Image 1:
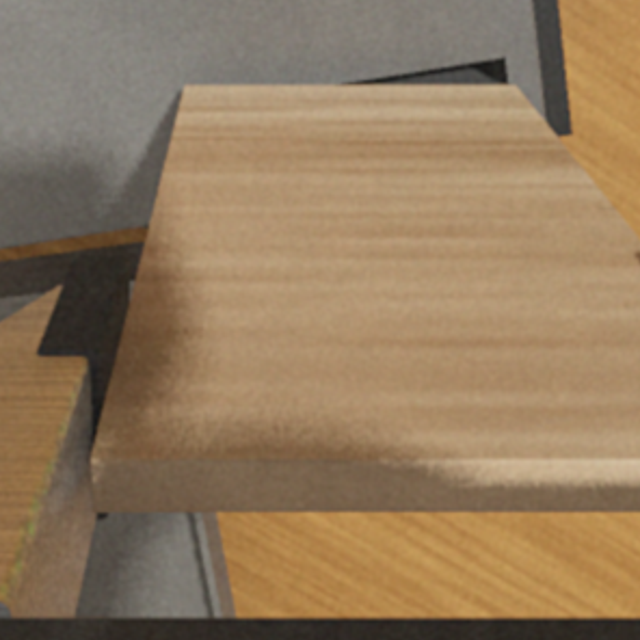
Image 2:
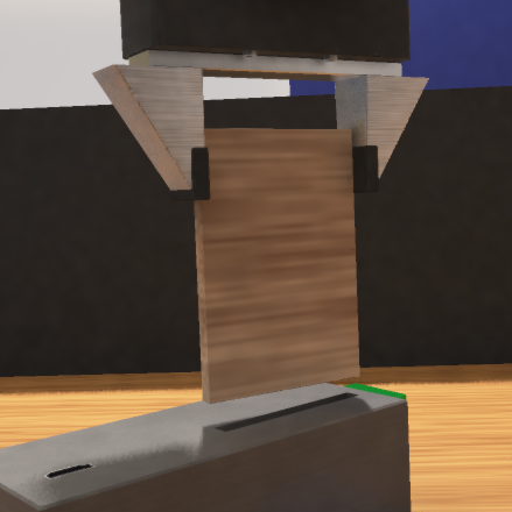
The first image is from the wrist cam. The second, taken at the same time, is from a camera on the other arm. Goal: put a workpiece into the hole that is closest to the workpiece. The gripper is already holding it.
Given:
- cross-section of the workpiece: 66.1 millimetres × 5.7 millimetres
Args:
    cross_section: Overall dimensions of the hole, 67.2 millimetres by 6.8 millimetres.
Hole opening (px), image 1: (348, 98)
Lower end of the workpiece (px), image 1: (350, 98)
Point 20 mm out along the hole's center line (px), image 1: (358, 137)
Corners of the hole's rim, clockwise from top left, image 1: (188, 108), (505, 57), (509, 87), (194, 138)
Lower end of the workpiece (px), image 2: (284, 388)
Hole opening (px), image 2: (291, 410)
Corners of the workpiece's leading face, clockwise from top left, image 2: (202, 400), (351, 374), (359, 376), (209, 404)
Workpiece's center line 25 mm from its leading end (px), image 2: (282, 322)
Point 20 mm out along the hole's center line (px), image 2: (289, 357)
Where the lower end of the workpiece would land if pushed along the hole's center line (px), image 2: (285, 409)
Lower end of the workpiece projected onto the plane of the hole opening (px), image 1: (346, 84)

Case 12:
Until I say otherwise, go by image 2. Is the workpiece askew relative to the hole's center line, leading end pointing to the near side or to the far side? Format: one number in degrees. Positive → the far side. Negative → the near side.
0

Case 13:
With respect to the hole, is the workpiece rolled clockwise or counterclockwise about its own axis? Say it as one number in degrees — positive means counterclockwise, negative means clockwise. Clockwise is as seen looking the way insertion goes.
-10

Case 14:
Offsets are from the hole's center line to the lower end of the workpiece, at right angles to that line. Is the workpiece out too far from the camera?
Yes

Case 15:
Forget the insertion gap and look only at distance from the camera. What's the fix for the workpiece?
Move it toward the camera.

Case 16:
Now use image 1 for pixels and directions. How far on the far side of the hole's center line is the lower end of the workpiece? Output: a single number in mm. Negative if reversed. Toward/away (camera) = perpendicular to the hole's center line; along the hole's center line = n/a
-3
